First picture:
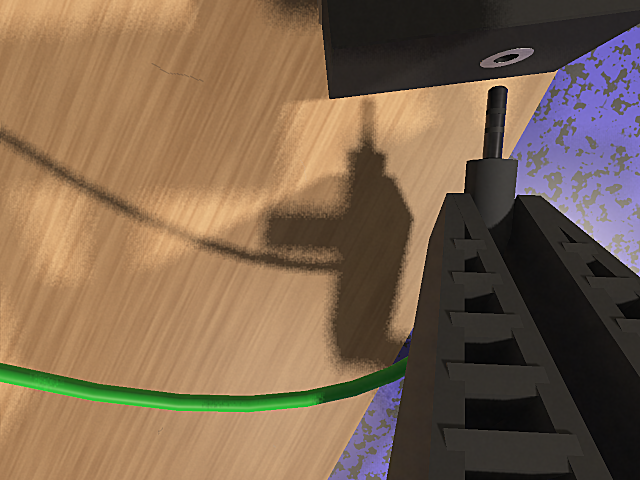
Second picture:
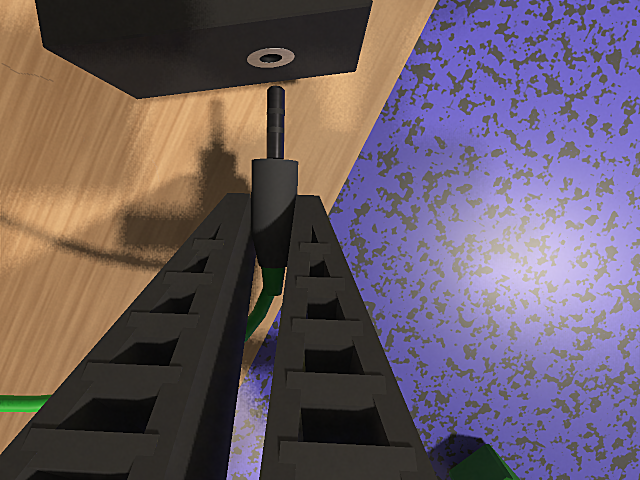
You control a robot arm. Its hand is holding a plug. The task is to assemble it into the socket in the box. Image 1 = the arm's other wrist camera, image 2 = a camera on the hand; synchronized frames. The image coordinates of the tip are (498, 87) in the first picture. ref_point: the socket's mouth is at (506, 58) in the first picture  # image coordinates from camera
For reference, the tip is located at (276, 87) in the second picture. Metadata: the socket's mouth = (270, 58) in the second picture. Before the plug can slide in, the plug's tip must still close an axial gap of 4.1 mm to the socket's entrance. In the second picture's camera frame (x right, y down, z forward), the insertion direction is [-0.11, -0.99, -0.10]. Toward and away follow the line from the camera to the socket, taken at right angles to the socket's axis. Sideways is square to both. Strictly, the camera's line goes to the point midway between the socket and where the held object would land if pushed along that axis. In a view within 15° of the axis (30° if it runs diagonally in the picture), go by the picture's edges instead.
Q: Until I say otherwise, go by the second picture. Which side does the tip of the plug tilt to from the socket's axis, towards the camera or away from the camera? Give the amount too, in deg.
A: 2 deg towards
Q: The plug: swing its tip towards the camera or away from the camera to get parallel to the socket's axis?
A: away
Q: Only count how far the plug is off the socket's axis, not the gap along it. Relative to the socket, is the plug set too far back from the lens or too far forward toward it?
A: Too far back from the lens, 3.6 mm.
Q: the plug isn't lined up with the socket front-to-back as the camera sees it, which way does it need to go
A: forward, toward the camera
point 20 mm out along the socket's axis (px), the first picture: (511, 168)
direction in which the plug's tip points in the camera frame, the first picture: [0.03, -0.99, -0.12]
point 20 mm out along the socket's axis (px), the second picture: (283, 168)
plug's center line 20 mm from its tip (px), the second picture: (274, 191)
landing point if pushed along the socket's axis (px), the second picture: (273, 65)
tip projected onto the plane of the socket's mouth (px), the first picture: (496, 65)
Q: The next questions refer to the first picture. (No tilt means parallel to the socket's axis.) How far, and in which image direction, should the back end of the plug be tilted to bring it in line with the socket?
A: 7° to the right
